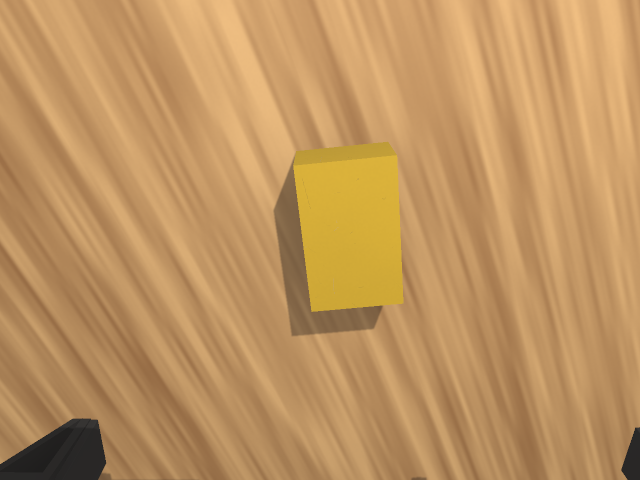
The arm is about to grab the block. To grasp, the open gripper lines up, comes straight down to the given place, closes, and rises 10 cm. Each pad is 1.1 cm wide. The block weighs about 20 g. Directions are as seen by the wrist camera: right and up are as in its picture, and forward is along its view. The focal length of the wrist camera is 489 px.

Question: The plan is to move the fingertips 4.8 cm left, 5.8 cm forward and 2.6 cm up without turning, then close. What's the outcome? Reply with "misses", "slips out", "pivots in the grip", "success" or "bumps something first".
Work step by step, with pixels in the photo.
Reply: Open fingertips: (29, 277) and (350, 282)
Their height above the table: 1.1 cm
Way in: a finger hits the block at (352, 307).
Answer: bumps something first

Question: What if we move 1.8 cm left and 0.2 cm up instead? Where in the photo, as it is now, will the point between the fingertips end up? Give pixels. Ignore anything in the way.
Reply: (271, 431)

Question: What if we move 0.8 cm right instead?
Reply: (409, 444)
